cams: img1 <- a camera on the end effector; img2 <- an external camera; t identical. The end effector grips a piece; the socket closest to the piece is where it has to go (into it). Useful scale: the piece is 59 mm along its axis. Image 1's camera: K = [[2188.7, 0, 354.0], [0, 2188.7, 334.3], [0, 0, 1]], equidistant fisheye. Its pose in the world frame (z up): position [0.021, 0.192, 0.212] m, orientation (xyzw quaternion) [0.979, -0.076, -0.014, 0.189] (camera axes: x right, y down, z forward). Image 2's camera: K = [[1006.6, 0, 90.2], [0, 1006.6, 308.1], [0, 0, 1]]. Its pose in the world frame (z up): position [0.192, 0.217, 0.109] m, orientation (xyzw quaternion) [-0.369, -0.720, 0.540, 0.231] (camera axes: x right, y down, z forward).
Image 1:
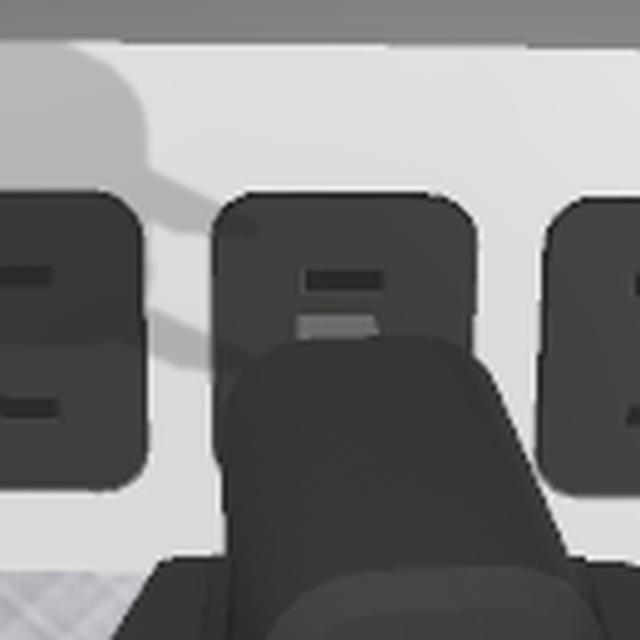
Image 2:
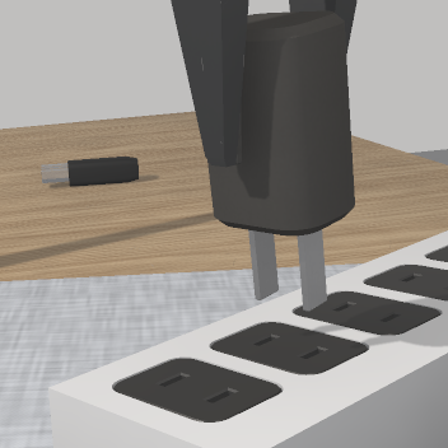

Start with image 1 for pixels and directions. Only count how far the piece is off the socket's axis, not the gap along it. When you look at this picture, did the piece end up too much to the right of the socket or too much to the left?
left
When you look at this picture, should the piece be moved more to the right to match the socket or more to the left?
right
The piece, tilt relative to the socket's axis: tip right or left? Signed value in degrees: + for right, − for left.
-6
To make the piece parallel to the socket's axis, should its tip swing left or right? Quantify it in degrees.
6° right
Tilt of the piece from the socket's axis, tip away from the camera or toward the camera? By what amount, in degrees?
0°
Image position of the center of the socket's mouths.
[342, 348]
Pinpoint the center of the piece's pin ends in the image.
[333, 391]
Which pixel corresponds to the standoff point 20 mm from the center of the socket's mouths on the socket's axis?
[341, 442]
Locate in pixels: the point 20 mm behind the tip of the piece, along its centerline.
[360, 495]
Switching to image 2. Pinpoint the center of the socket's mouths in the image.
[288, 346]
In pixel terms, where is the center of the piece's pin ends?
[290, 301]
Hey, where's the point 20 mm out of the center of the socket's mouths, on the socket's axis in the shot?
[287, 256]
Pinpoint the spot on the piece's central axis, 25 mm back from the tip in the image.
[281, 188]
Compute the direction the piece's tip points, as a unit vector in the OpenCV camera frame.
[0.15, 0.92, 0.37]
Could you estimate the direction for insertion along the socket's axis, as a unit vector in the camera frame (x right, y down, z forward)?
[0.07, 0.95, 0.31]
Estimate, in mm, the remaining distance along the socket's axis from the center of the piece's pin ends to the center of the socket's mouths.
10 mm
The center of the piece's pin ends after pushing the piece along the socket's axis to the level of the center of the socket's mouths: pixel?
[291, 345]
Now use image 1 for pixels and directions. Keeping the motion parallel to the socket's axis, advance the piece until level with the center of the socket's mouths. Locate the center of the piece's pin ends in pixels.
[334, 346]
